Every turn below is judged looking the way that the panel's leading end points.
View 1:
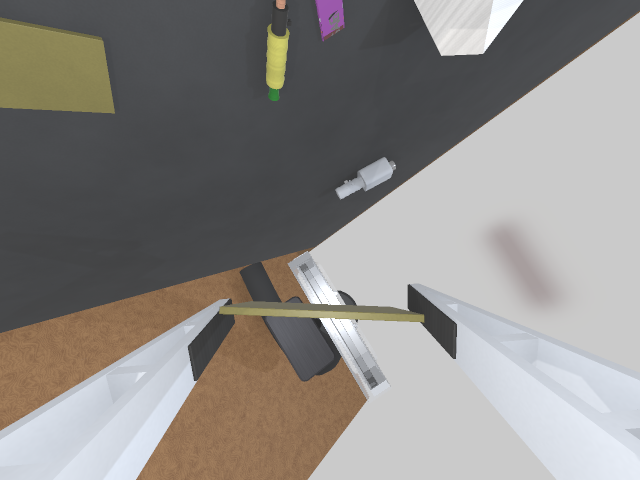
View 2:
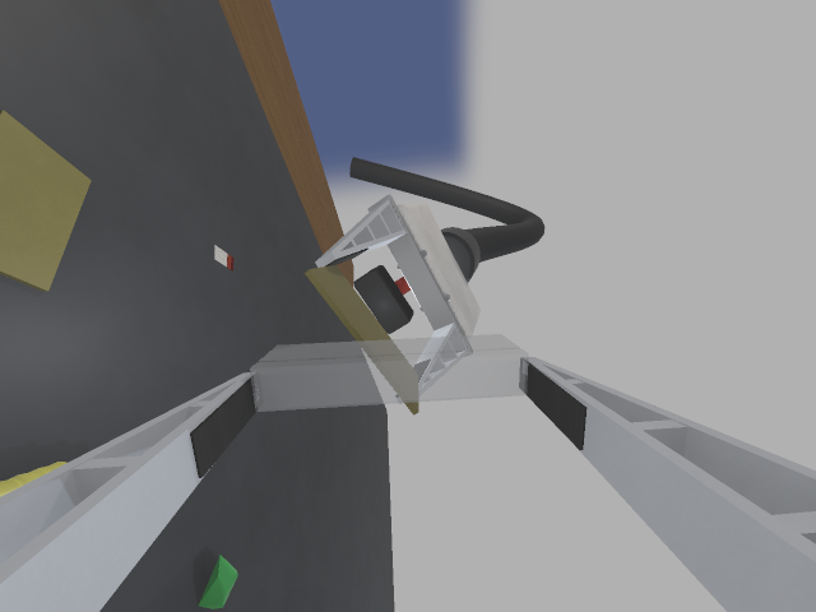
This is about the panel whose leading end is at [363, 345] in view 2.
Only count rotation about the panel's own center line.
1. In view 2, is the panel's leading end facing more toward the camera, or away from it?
Toward
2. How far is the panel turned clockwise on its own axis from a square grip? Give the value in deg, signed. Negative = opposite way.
7
